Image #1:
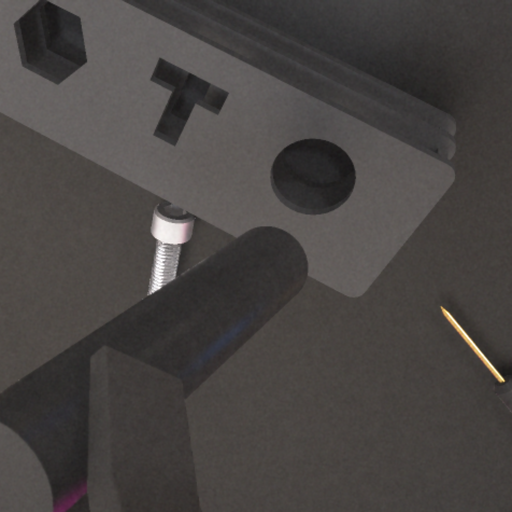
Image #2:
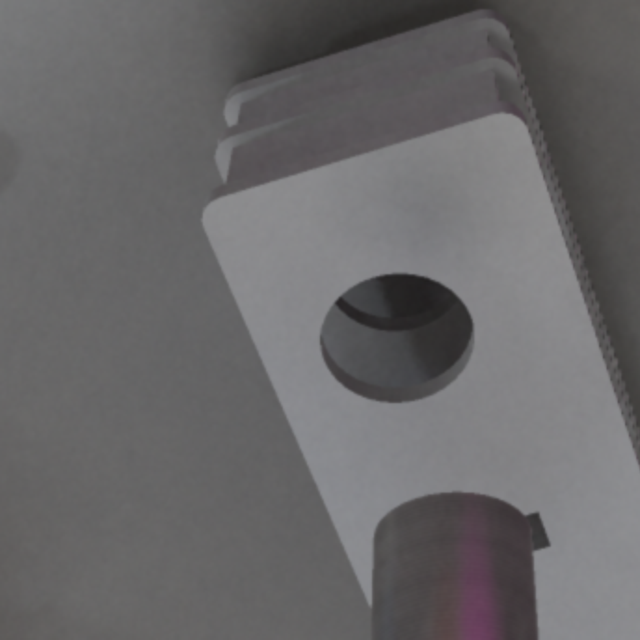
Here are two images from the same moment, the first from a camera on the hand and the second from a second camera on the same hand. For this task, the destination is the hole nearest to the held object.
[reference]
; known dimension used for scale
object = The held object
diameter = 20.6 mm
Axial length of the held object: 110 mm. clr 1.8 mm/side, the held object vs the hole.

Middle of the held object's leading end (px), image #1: [268, 265]
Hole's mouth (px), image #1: [312, 177]
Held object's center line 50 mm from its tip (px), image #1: [180, 334]
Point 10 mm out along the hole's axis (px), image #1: [306, 192]
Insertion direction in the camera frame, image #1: [0.39, -0.55, 0.74]
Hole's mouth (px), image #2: [397, 339]
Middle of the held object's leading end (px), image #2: [452, 537]
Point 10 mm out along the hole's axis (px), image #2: [398, 379]
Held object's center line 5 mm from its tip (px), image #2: [453, 573]
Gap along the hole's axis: 43 mm
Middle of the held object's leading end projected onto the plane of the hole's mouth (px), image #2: [440, 335]
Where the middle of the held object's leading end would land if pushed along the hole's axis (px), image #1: [296, 192]
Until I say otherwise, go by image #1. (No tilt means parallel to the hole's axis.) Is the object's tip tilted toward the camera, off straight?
No.
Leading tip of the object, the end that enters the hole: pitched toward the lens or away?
Away
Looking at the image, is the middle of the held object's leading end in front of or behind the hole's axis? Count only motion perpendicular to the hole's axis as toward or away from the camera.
Behind
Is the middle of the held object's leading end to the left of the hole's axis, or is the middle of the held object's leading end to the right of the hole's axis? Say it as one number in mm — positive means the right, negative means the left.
-3
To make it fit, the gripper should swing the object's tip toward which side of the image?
Left
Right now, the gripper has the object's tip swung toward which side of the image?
Right
